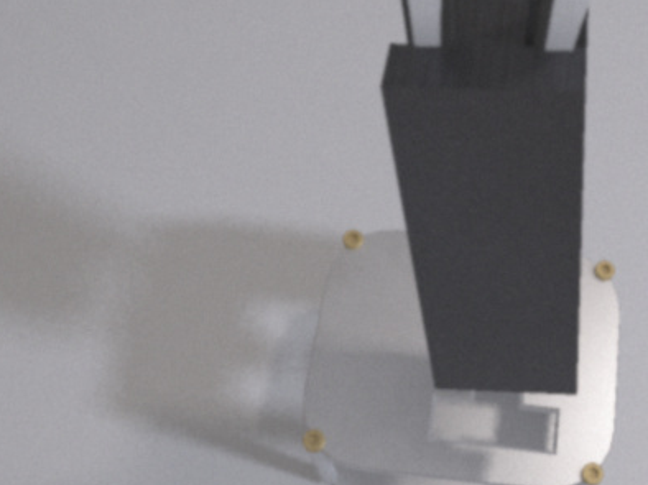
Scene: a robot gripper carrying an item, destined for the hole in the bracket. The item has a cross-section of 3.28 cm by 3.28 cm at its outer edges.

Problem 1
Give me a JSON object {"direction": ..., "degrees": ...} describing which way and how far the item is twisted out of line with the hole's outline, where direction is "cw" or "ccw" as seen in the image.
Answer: {"direction": "ccw", "degrees": 1.6}
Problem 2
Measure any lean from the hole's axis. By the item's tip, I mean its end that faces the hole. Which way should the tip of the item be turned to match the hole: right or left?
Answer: Left
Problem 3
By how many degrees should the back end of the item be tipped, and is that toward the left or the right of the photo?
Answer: 8.7°, toward the right.
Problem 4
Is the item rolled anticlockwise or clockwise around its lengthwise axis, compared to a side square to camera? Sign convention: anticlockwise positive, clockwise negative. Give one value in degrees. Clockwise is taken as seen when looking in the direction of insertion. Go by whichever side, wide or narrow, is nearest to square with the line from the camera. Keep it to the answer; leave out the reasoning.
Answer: -7.2
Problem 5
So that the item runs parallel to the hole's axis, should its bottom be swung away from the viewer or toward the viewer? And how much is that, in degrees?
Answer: Away, 11.9°
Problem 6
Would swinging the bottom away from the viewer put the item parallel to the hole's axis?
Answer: Yes
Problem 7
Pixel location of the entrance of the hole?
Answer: (498, 383)
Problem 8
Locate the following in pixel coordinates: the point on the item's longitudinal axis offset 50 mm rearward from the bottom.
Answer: (502, 198)
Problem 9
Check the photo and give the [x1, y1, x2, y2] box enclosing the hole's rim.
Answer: [433, 319, 561, 450]
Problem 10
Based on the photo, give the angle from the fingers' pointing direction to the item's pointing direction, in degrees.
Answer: 14.6°
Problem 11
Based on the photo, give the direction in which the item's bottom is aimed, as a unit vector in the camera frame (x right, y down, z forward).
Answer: [0.03, 0.67, 0.74]
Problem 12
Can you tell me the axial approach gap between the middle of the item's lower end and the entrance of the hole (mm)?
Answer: 46.0 mm
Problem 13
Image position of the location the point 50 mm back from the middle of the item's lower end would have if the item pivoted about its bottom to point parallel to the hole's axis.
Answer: (529, 248)
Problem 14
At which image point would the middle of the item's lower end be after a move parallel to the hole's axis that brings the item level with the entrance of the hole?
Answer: (498, 383)
